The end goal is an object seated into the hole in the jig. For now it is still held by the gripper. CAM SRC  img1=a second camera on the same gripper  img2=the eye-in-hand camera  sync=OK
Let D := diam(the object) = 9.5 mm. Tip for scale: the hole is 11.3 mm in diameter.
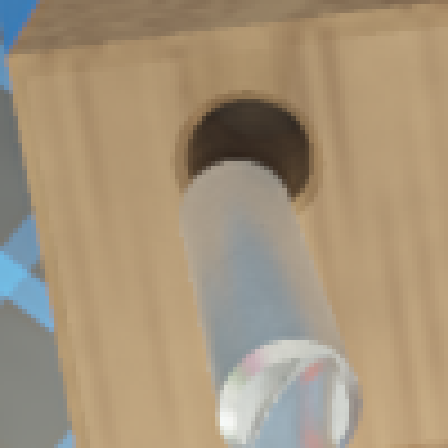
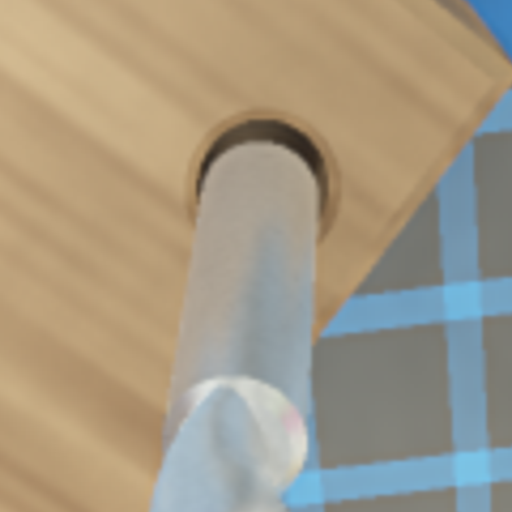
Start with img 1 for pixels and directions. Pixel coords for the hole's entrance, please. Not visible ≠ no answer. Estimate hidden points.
[248, 162]

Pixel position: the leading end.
[234, 211]

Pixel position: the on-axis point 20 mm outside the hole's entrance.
[233, 247]

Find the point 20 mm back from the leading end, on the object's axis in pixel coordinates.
[258, 294]

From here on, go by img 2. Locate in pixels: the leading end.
[260, 196]

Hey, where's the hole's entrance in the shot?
[263, 190]

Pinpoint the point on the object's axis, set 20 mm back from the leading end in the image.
[249, 303]

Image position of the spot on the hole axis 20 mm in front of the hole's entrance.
[273, 255]

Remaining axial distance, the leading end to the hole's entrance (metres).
0.0081 m

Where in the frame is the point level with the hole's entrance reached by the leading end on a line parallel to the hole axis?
[256, 171]

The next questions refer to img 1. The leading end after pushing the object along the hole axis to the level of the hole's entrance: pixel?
[240, 178]

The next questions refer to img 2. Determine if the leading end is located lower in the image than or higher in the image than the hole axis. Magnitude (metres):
higher, 0.0015 m

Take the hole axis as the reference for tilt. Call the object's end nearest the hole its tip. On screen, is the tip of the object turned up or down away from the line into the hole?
up

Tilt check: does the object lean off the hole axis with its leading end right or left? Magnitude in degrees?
right, 4.5°

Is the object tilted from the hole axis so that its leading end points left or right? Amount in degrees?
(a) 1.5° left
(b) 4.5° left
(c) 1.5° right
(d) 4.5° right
d

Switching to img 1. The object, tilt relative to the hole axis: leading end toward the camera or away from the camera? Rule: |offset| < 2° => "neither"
away

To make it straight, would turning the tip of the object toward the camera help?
Yes

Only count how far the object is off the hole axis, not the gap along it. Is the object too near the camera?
No

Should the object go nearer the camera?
Yes
